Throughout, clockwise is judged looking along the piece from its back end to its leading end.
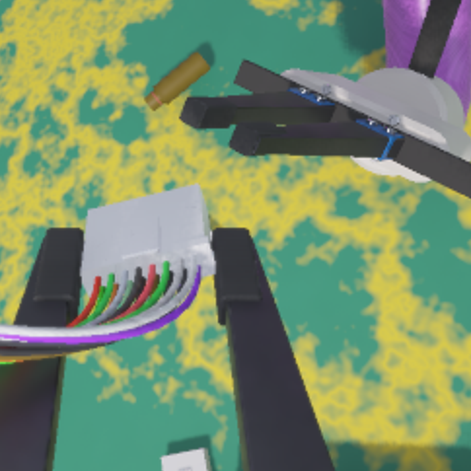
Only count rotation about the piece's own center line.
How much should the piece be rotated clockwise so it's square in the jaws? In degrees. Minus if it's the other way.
16.8
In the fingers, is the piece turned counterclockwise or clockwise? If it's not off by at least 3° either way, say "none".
Counterclockwise
